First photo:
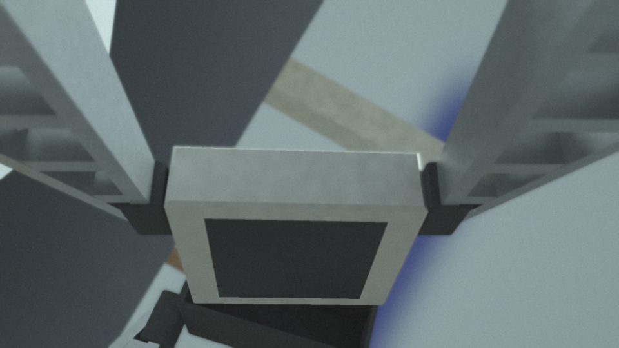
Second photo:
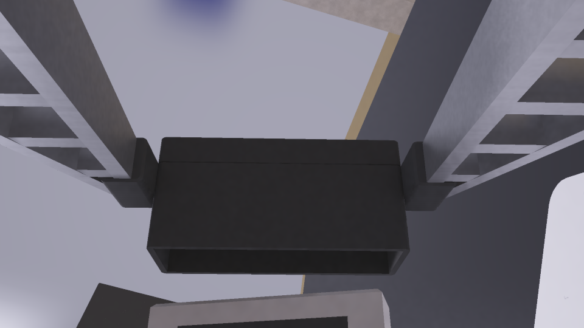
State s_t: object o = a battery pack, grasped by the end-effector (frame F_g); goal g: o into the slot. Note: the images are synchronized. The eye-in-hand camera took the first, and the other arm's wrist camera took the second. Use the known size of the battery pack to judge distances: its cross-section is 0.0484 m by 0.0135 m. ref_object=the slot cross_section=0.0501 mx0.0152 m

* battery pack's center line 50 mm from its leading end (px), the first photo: x=298, y=176

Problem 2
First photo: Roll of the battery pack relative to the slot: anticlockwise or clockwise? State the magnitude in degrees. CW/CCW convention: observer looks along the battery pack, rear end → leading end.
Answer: anticlockwise, 16.5°
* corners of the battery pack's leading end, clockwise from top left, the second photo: x=156, y=304, x=377, y=288, x=384, y=303, x=180, y=316
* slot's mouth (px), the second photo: x=278, y=262

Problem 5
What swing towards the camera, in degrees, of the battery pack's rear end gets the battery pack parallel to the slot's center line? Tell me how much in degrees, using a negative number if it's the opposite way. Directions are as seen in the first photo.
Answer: 0.0

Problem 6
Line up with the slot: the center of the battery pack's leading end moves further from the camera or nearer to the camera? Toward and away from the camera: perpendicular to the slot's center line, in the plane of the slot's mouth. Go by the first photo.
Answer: nearer

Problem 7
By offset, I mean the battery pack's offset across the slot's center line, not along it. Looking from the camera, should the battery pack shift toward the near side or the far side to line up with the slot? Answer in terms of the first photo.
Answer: Near side
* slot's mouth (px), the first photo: x=278, y=301
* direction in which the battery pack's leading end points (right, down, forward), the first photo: [-0.06, 0.55, 0.83]
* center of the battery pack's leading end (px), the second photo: x=270, y=303
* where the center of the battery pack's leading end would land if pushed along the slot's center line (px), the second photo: x=270, y=266
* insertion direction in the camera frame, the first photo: [-0.06, 0.55, 0.83]
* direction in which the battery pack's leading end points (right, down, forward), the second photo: [0.00, -0.88, 0.48]

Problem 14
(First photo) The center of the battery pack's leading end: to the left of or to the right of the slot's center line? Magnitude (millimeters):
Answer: right, 2.5 mm

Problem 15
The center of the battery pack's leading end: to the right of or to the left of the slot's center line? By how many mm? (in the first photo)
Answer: right, 2.5 mm
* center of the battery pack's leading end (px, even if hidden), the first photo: x=289, y=280
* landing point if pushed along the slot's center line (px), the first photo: x=288, y=292
